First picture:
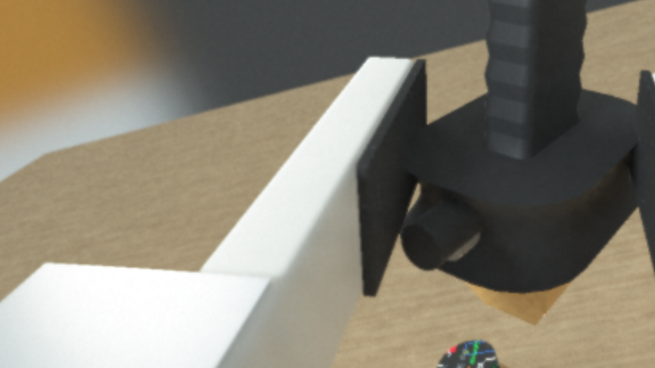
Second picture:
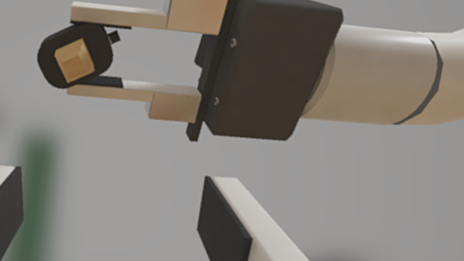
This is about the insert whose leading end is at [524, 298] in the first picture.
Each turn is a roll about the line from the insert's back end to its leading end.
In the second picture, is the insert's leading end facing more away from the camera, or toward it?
toward

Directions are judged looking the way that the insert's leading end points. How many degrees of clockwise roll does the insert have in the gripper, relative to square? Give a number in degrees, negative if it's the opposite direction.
+28

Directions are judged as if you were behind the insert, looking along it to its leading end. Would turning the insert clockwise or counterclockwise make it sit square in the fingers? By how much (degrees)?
28 degrees counterclockwise
